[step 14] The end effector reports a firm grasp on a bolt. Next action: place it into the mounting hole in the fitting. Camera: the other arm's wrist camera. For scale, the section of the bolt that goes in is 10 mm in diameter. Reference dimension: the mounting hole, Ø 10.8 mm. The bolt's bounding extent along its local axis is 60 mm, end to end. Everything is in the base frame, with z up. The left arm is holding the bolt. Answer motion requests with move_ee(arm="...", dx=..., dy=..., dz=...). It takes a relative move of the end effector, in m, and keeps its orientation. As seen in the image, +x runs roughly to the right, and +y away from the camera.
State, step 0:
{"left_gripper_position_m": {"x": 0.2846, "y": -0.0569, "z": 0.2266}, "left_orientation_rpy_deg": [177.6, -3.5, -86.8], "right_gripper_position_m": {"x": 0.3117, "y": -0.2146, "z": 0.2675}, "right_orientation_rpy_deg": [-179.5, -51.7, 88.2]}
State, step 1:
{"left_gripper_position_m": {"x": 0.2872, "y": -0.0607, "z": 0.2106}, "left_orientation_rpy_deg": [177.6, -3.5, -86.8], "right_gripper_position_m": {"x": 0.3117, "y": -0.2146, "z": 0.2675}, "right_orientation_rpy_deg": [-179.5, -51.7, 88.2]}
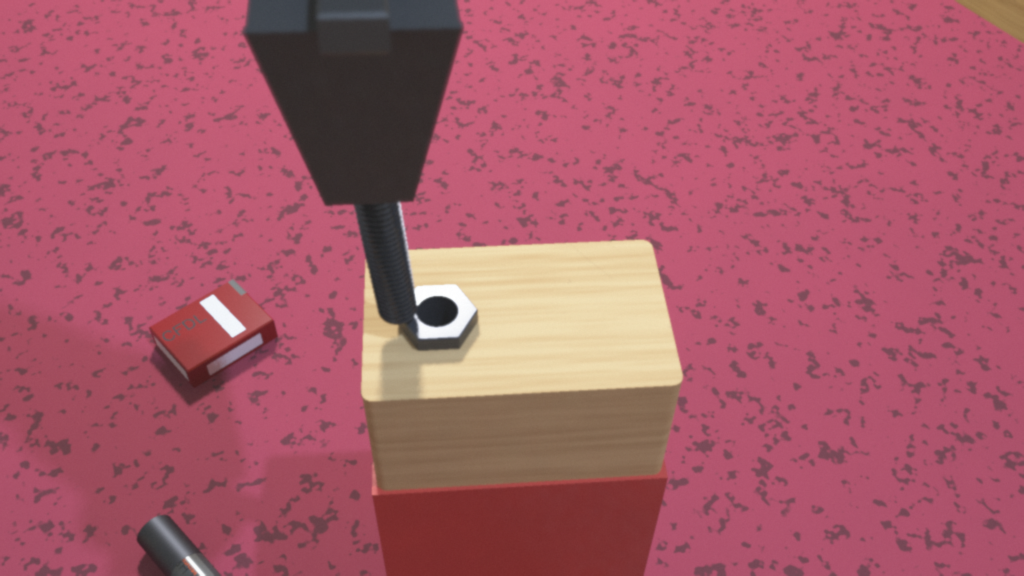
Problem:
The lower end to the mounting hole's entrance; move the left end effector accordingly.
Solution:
move_ee(arm="left", dx=0.0095, dy=0.0009, dz=-0.0023)
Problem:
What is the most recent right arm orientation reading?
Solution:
[-179.5, -51.7, 88.2]
